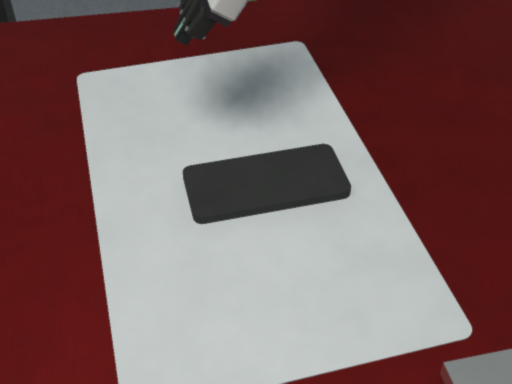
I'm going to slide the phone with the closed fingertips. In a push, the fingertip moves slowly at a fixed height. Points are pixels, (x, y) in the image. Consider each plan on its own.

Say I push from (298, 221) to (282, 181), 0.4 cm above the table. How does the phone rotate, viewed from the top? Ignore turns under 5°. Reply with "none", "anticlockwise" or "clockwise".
anticlockwise

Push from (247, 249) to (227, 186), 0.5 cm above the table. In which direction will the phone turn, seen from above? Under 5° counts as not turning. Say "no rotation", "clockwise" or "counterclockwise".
clockwise

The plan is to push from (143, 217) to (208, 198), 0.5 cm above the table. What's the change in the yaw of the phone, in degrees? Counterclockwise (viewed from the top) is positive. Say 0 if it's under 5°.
0
